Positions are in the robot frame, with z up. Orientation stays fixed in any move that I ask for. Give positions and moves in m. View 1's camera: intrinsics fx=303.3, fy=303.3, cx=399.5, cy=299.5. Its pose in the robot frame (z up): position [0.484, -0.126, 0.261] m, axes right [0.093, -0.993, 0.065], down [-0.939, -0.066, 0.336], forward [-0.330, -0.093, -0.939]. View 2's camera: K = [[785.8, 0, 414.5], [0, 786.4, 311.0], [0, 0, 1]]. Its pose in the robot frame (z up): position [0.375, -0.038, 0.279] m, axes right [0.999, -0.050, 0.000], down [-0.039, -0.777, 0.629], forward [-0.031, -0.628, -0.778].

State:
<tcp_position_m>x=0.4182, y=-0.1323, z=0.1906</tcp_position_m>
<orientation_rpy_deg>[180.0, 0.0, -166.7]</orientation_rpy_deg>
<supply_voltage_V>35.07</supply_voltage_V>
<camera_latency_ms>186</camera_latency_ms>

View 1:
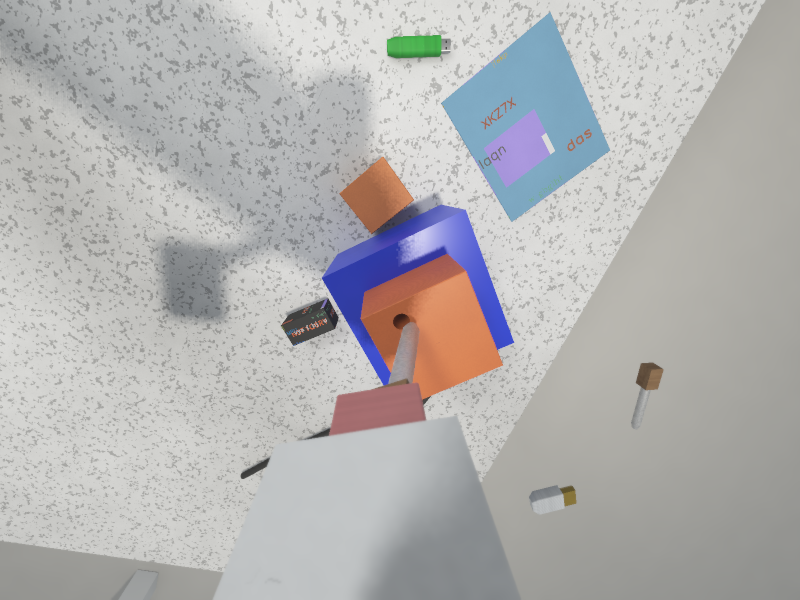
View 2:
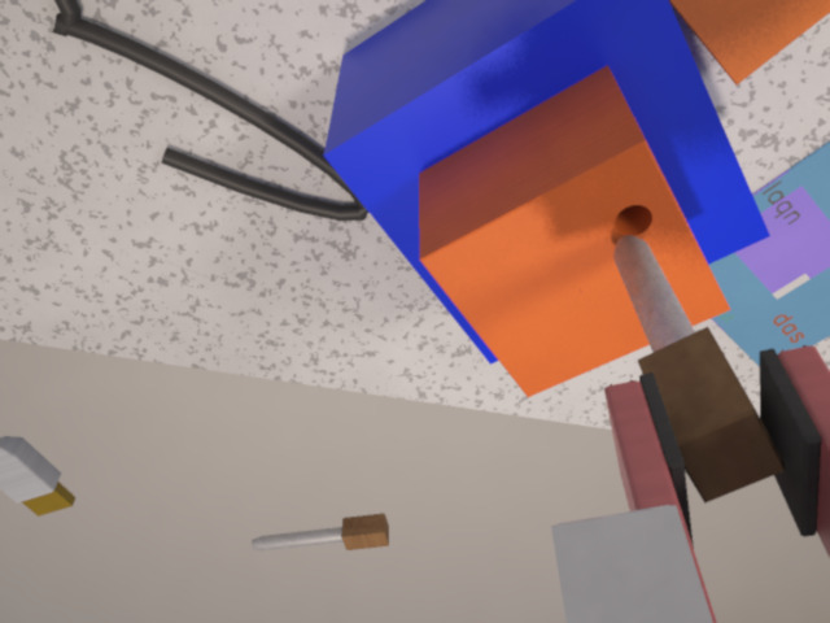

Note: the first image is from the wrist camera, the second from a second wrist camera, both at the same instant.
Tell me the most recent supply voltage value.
35.07 V
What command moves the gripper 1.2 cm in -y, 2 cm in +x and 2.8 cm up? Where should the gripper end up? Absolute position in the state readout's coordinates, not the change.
x=0.4382, y=-0.1443, z=0.2186
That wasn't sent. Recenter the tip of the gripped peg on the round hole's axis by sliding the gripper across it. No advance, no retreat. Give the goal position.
x=0.4195, y=-0.1271, z=0.1906
